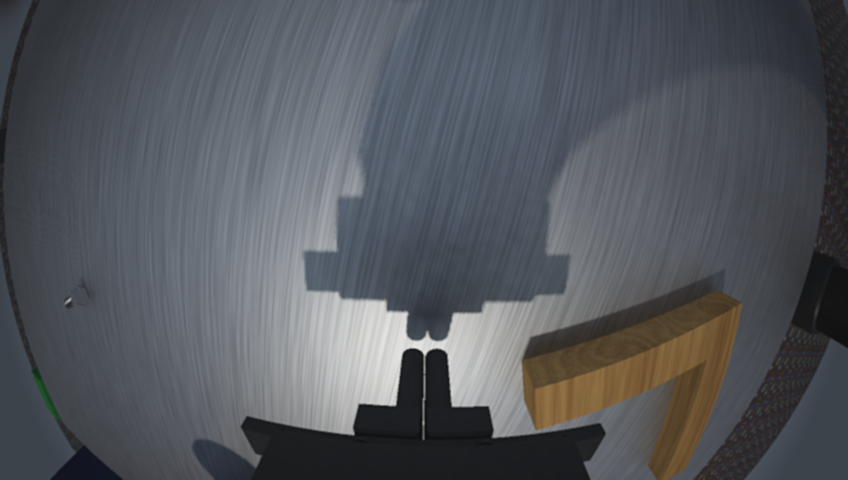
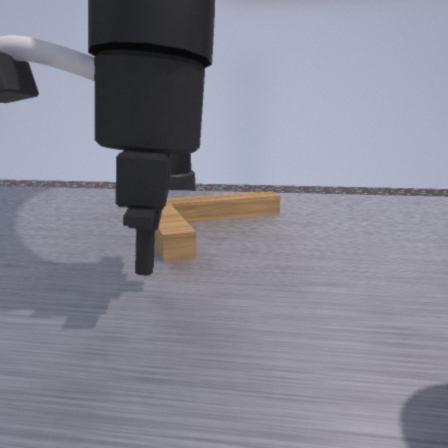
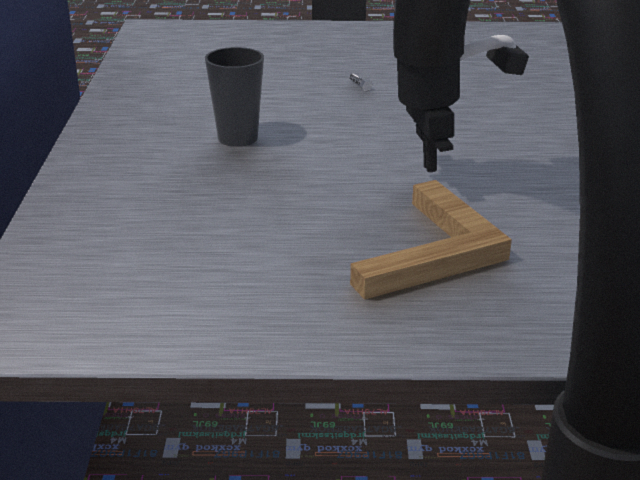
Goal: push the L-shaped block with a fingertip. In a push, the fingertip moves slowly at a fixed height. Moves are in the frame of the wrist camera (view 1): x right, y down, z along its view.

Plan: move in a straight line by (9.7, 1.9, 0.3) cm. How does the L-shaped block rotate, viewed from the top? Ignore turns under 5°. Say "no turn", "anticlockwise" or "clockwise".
no turn

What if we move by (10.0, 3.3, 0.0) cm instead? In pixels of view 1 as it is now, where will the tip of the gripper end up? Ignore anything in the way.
(613, 399)

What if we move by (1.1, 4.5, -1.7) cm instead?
(451, 461)

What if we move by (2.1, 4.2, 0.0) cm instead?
(467, 434)

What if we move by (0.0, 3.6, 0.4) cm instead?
(424, 421)
